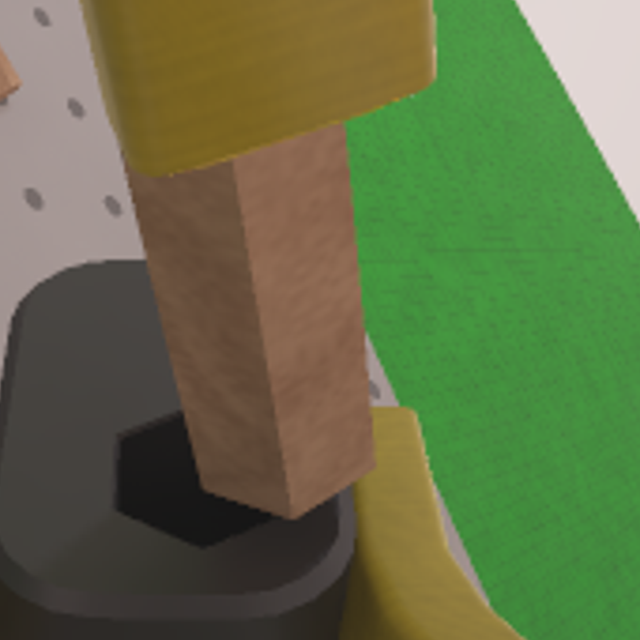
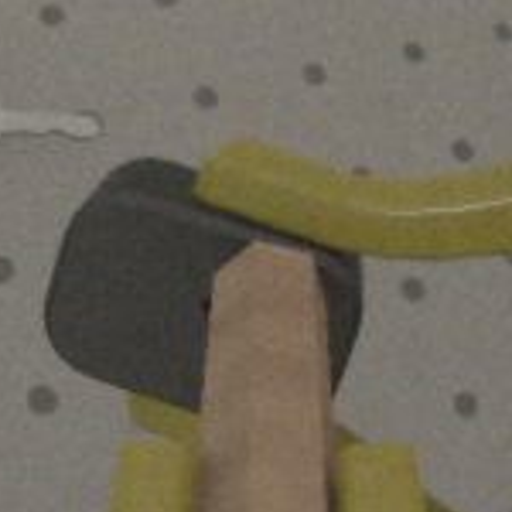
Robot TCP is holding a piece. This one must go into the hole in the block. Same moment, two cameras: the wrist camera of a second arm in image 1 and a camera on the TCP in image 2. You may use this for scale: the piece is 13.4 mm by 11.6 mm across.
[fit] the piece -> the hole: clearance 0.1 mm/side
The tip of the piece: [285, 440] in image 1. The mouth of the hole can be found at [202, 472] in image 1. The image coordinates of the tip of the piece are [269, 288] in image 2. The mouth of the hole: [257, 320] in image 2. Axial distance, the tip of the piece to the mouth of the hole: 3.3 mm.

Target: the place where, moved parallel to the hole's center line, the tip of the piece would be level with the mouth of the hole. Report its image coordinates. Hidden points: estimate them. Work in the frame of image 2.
[271, 279]
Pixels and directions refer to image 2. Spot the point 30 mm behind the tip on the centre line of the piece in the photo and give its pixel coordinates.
[268, 447]
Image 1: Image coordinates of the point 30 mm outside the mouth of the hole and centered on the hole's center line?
[215, 114]
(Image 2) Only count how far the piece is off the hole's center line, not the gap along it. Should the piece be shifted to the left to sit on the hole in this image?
Yes
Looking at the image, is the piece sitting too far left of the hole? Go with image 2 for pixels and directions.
No
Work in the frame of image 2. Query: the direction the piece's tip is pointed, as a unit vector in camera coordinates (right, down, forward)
[0.02, -0.25, 0.97]
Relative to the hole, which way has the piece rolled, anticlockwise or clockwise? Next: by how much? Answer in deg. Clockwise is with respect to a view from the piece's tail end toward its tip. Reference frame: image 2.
anticlockwise, 1°
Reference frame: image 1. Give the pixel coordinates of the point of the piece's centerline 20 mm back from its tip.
[252, 239]
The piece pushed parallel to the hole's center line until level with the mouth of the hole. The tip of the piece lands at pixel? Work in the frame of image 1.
[282, 472]
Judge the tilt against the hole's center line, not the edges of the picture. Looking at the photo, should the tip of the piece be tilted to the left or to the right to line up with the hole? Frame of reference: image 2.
To the right.
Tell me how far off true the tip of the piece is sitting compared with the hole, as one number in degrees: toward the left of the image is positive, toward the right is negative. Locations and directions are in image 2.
6°
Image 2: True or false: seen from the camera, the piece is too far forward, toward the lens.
True
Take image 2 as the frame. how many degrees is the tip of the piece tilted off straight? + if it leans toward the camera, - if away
+10°
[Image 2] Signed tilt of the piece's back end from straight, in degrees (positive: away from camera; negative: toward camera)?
+10°
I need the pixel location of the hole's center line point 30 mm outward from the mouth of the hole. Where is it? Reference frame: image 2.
[232, 430]
